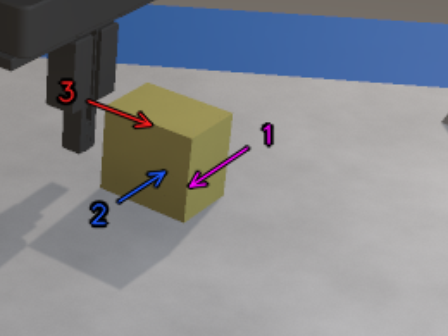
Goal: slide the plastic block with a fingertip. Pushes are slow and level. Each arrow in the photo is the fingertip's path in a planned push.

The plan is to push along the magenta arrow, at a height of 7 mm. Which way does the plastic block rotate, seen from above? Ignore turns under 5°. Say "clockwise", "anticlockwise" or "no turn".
clockwise
